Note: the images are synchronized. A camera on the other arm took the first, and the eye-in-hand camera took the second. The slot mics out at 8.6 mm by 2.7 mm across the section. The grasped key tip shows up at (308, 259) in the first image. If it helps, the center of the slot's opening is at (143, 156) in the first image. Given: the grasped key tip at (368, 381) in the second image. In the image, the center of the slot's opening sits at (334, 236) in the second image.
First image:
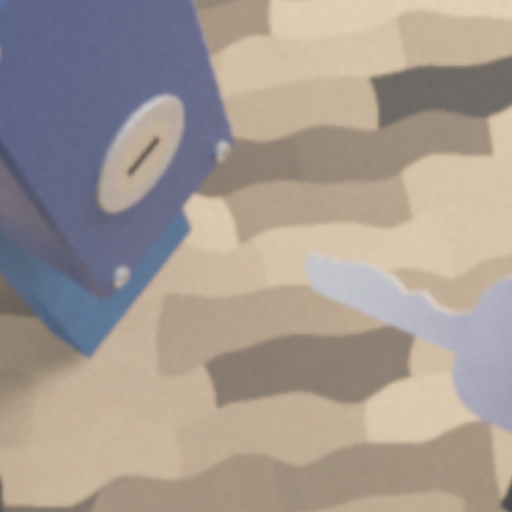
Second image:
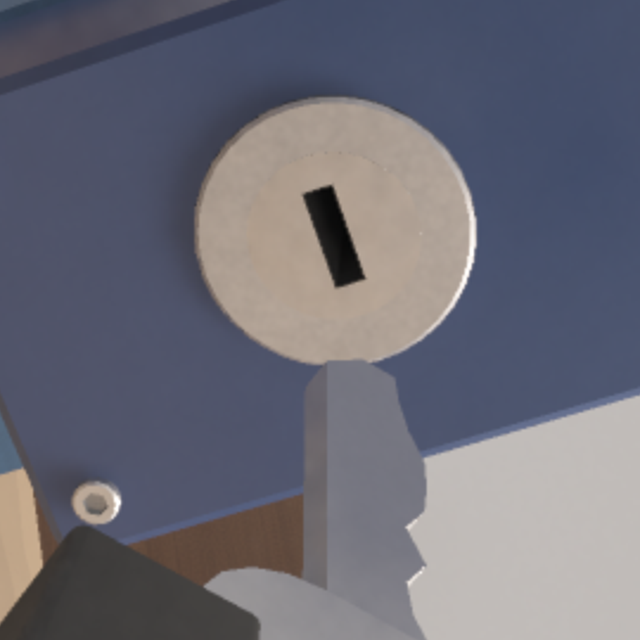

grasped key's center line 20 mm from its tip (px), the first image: (418, 307)
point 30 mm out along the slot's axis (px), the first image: (282, 248)
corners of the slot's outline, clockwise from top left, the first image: (156, 134), (159, 141), (129, 178), (126, 172)
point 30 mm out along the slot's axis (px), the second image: (313, 369)
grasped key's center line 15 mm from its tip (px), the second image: (373, 509)
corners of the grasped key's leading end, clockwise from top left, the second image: (363, 359), (394, 377), (373, 404), (342, 385)
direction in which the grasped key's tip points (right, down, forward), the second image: [-0.01, -0.54, 0.84]
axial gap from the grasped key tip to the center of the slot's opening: 36.1 mm
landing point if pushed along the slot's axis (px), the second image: (383, 219)
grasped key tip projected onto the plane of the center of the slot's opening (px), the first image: (137, 146)
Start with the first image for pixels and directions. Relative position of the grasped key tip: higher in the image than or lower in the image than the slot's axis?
higher
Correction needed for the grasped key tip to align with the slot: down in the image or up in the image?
down
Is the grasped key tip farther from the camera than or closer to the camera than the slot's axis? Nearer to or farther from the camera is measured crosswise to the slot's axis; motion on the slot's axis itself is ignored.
closer
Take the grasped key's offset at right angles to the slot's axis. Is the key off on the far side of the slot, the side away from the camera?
No
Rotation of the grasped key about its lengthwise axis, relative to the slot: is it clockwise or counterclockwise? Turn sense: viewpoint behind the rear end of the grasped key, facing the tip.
counterclockwise
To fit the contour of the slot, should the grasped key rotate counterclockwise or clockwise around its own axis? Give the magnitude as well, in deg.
36° clockwise
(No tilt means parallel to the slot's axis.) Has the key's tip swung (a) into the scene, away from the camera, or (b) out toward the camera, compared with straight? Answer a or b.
b
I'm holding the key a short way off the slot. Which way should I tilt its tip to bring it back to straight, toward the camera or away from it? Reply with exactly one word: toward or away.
away
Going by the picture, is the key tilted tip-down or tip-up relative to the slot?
tip-down
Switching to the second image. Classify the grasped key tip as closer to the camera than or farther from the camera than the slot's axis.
closer
